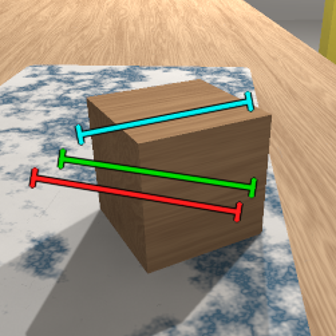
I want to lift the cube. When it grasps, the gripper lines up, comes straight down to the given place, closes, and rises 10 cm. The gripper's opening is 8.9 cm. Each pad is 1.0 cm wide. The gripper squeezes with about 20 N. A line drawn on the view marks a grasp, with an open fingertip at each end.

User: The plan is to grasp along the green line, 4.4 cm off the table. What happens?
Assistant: It slips out as the fingers close.
